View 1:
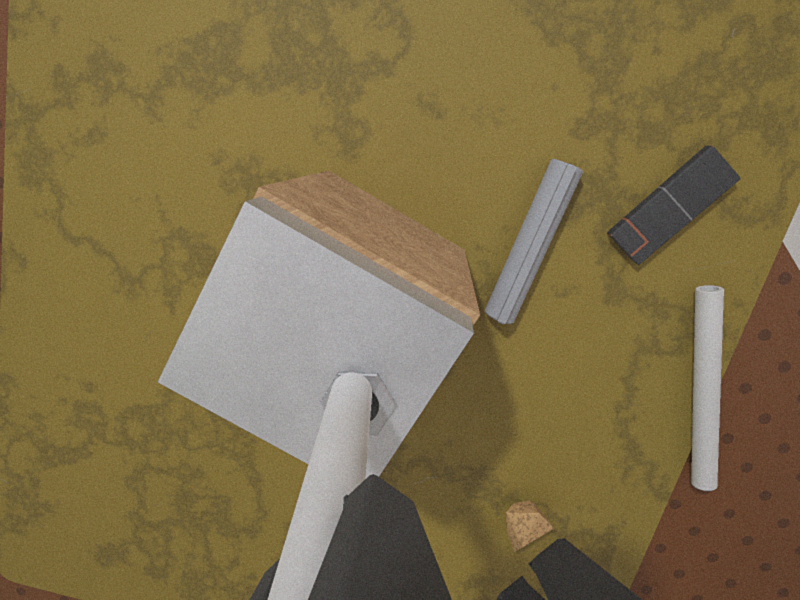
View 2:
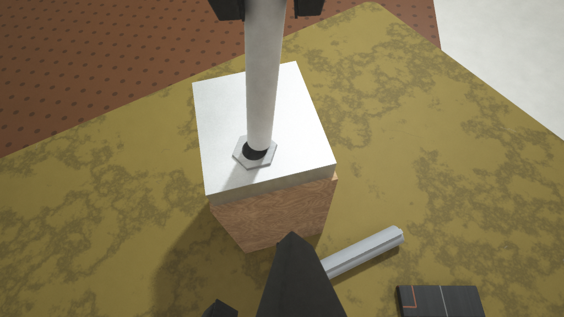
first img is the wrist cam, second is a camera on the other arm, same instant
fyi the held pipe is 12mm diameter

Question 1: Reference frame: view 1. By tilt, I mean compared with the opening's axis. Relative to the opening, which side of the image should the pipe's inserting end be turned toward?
Right
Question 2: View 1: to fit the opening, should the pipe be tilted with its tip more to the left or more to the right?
right
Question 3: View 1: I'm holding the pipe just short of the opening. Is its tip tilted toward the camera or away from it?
Away from the camera.
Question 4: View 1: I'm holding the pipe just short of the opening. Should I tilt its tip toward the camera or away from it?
Toward the camera.
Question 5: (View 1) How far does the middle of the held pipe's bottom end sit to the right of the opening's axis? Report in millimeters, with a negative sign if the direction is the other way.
-3
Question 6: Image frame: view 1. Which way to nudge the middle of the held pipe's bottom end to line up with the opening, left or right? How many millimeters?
right, 3 mm
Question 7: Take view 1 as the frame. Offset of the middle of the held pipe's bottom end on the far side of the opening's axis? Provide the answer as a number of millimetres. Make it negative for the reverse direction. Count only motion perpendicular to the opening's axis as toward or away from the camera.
-4
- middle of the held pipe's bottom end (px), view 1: (351,392)
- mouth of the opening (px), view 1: (358,405)
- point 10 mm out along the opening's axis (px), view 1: (352,421)
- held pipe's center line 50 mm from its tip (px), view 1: (336,475)
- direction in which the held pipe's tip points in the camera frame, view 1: [-0.01, -0.16, 0.99]
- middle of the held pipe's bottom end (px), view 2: (259,140)
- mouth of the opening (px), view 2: (254,149)
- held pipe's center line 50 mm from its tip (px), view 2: (262,61)
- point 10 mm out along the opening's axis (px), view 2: (251,138)
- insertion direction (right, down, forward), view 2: [0.04, 0.50, 0.87]
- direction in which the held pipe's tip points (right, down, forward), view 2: [-0.10, 0.50, 0.86]
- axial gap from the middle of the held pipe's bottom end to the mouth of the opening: 1 mm
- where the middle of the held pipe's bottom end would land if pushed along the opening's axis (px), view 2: (259,141)
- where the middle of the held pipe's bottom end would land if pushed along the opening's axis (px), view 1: (352,390)
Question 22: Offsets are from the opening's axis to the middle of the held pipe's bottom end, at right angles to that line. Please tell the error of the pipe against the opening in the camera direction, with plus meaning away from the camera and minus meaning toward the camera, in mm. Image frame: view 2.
+4 mm
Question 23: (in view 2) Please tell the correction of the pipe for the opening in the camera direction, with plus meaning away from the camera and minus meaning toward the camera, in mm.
-4 mm
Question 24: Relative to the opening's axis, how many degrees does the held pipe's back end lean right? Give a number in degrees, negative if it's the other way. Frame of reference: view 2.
8
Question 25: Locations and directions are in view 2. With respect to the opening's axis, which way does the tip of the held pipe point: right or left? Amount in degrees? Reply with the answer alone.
left, 8°
